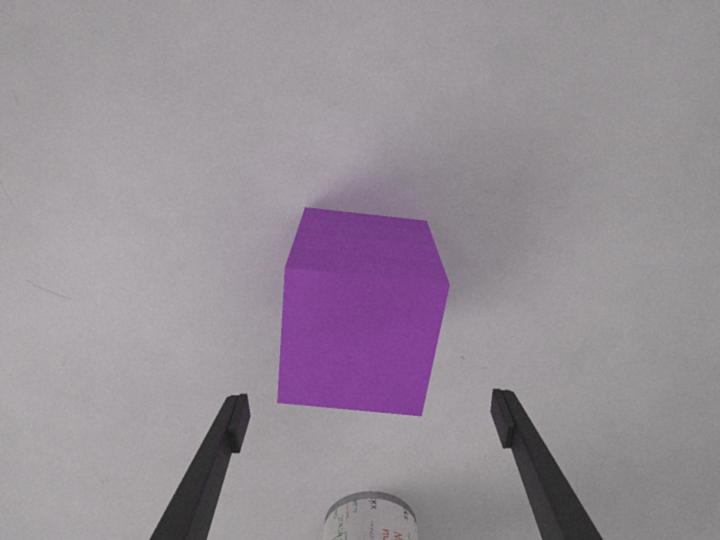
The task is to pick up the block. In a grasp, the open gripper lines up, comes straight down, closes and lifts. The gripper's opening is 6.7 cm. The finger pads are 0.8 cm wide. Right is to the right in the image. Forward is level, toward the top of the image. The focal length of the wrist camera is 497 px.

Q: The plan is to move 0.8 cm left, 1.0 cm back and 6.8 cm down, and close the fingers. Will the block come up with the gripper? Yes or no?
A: Yes
